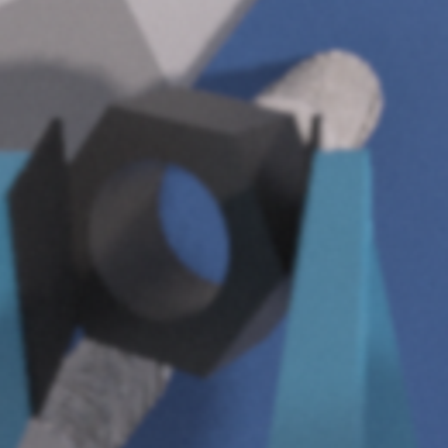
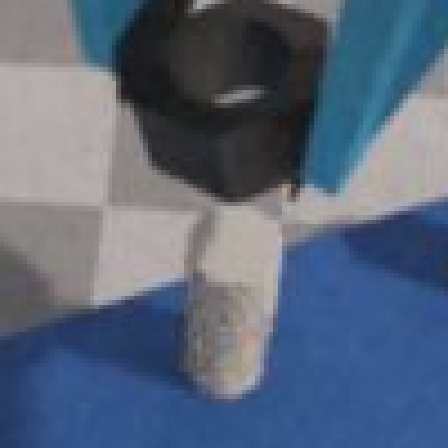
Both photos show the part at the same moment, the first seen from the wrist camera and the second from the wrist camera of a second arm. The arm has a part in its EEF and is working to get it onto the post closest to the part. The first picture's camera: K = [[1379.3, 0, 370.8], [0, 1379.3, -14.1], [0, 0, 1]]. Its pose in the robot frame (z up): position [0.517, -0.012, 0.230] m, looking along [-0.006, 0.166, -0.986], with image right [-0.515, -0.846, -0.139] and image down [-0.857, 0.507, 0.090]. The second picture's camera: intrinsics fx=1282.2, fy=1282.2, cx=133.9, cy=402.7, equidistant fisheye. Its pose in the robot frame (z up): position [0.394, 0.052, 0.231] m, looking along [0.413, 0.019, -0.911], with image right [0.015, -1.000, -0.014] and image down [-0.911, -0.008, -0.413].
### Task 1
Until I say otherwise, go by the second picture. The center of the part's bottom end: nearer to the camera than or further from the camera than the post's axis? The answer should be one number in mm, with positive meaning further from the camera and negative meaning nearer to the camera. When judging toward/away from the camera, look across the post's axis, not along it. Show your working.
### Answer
The second picture: leading end at (248, 129), post at (235, 242)
The first picture: leading end at (223, 210), post at (279, 155)
Let g be the gap along the axis, d the offset away from the second picture's camera, and s the offset to the right in the second picture
s ≈ 0.1 mm
In the second picture it looks 16.2 mm out along the axis: 0.53 g + 0.85 d = 16.2
In the first picture it looks -0.2 mm across the axis (right is positive): -0.93 d + 0.37 s = -0.2
Solving: g = 30.2 mm, d = 0.3 mm
Answer: 0.3
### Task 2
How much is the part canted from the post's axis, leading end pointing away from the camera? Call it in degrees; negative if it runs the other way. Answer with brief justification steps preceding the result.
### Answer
Leading end at (248, 129)
10 mm back along its center line: (235, 79)
If it were straight, that would be at (252, 86)
The difference has a component of 6.8 px further from the camera
At about 5.66 px/mm, that's 6.8 / 5.66 = 1.2 mm
Its rear end leans asin(1.2 / 10) = 7° that way, so its leading end points nearer to the camera
Answer: -7
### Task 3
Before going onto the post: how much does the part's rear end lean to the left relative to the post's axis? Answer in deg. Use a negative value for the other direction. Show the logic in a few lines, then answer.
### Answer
Leading end at (248, 129)
10 mm back along its center line: (235, 79)
If it were straight, that would be at (252, 86)
The difference has a component of 18.1 px to the left
At about 7.35 px/mm, that's 18.1 / 7.35 = 2.5 mm
Its rear end leans asin(2.5 / 10) = 14° that way, so its leading end points to the right
Answer: 14
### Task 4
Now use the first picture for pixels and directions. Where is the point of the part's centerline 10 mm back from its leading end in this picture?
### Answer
(175, 232)
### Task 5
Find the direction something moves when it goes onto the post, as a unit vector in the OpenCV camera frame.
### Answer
[0.14, -0.09, 0.99]
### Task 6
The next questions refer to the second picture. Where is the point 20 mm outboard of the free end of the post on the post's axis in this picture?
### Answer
(243, 172)
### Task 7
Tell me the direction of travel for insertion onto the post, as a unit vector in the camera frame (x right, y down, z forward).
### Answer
[0.01, 0.41, 0.91]
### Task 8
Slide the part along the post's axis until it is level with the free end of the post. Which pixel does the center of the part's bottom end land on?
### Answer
(236, 241)
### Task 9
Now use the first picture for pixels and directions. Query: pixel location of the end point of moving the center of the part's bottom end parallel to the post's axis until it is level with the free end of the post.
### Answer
(279, 153)
